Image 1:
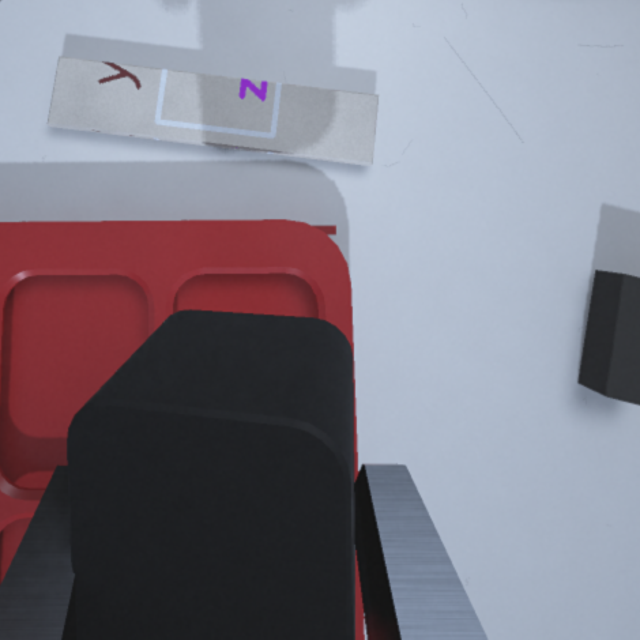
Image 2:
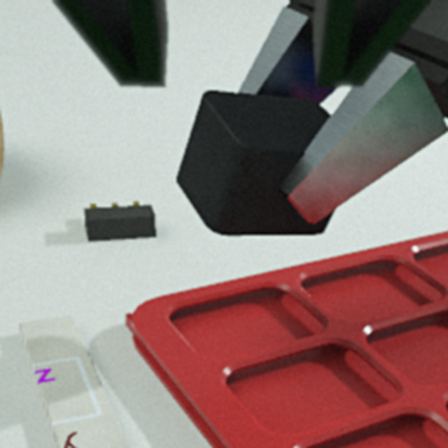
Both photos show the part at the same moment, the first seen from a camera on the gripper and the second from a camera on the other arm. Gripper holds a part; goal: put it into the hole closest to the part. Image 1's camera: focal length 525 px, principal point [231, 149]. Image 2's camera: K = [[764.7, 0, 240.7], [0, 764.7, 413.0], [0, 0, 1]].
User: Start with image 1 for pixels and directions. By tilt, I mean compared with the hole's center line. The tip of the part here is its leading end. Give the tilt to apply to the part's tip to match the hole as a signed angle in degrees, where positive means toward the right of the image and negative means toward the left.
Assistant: -14.5°

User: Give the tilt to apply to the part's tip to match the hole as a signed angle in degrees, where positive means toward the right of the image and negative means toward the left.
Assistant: -14.5°

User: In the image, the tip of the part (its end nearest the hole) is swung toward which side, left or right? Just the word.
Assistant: right

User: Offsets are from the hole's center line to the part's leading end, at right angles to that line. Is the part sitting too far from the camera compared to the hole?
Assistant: No

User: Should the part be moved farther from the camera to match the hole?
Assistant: Yes

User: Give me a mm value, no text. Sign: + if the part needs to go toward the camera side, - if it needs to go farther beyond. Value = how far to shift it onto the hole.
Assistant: -2

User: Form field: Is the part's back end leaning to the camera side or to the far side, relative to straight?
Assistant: The back end leans 9.5° to the far side.

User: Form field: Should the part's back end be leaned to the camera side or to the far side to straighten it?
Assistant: The back end should be leaned 9.5° to the camera side.
